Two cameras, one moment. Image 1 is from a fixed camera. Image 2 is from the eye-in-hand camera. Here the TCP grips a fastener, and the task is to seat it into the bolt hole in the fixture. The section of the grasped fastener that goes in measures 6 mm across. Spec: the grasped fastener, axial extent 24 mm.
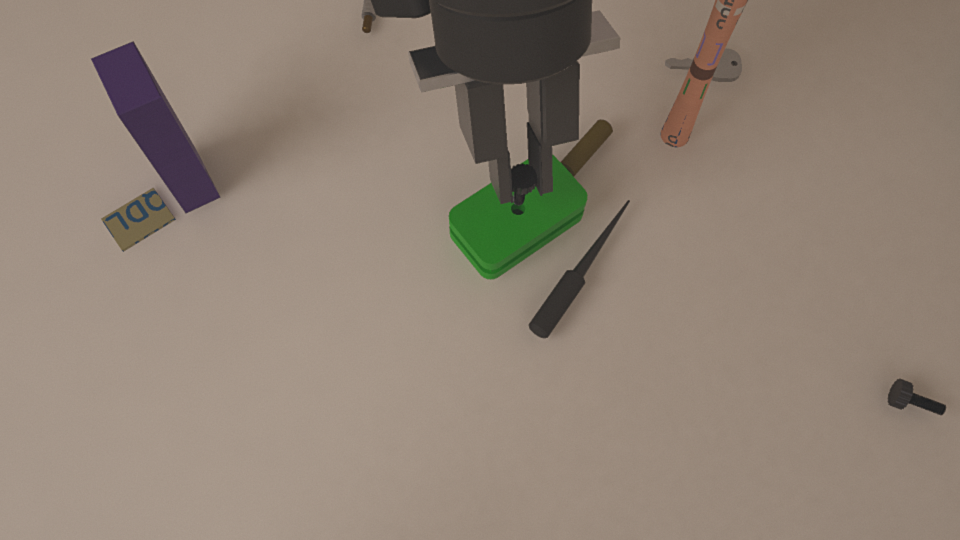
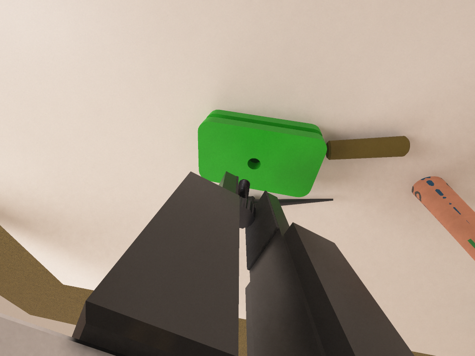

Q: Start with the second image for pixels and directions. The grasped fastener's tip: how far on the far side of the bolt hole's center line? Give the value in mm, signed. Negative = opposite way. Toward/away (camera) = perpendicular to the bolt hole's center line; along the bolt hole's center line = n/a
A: +3

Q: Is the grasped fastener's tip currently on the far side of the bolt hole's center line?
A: yes

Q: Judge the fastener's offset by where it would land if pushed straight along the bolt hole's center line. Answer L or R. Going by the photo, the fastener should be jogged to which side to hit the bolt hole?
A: R

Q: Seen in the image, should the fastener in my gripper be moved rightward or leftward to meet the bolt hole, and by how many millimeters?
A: Rightward, 3 mm

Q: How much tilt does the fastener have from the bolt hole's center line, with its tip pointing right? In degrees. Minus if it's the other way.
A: -2
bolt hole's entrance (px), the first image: (518, 208)
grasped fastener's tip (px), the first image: (518, 200)
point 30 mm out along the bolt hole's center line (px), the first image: (521, 179)
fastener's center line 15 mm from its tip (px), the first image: (521, 185)
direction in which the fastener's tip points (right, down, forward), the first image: [-0.04, 0.41, 0.91]
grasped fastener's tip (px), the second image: (244, 183)
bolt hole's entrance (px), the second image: (254, 163)
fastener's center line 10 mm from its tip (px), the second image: (242, 196)
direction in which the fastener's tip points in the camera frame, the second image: [0.14, -0.59, 0.79]
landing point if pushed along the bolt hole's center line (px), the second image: (248, 167)
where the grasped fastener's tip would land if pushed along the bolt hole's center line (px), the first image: (516, 215)
